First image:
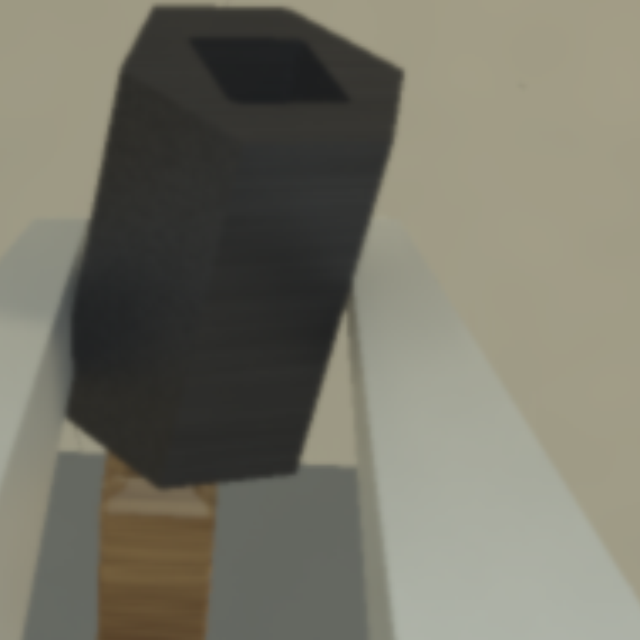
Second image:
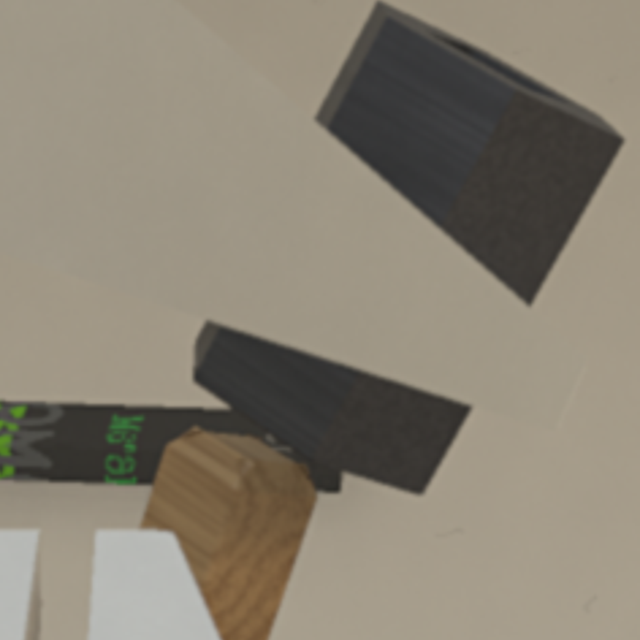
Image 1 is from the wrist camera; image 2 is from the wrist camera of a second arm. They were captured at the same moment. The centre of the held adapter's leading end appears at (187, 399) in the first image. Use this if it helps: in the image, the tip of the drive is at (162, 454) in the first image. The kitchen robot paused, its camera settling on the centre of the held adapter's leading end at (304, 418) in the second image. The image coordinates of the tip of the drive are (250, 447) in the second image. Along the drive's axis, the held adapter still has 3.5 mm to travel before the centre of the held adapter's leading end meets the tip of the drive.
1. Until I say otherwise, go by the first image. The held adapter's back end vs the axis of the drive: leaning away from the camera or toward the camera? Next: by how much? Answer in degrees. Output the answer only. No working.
5.3 deg away
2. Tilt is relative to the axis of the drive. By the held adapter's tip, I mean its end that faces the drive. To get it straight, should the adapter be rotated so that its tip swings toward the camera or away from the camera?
Away from the camera
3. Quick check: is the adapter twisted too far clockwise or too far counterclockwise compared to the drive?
counterclockwise
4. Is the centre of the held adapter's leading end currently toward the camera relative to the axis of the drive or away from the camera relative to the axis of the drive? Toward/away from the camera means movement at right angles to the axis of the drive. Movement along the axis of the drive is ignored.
Away
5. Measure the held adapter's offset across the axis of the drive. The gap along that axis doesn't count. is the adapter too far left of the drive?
no
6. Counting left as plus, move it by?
1.8 mm
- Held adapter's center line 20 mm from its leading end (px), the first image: (235, 200)
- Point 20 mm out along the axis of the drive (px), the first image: (171, 269)
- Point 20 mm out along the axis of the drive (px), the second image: (330, 213)
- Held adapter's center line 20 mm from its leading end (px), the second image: (424, 201)
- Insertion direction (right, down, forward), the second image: [-0.31, 0.94, 0.17]
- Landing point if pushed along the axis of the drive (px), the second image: (290, 459)
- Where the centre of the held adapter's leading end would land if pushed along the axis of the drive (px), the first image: (185, 429)
